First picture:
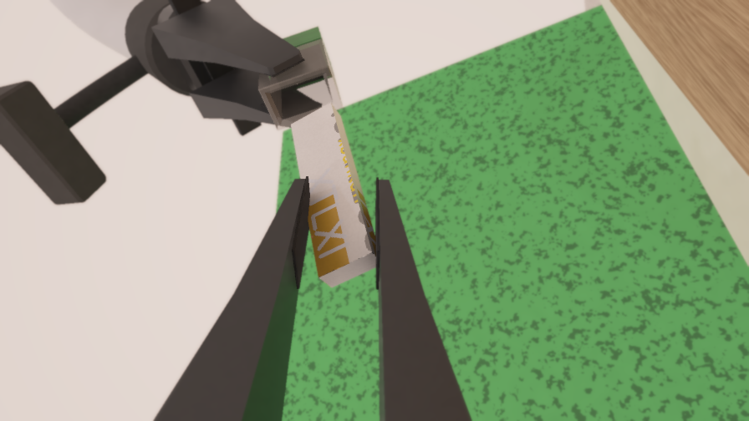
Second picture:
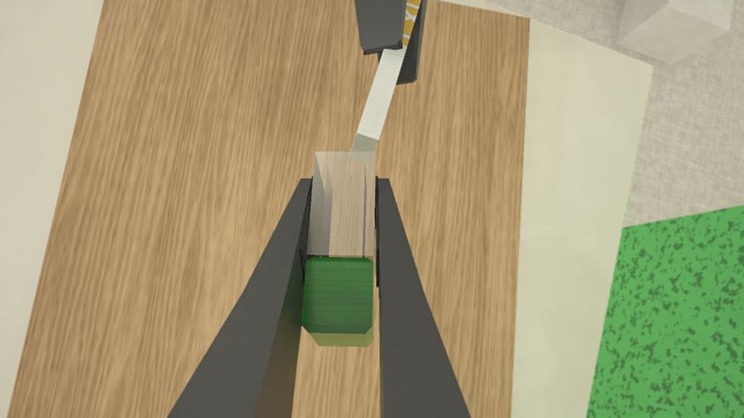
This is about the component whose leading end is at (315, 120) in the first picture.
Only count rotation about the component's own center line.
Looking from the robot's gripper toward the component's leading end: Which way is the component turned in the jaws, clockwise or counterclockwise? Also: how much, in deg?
counterclockwise, 26 degrees
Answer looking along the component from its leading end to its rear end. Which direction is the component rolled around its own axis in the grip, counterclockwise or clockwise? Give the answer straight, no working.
clockwise
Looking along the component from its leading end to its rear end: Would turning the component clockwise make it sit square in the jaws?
no
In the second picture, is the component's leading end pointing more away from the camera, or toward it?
toward
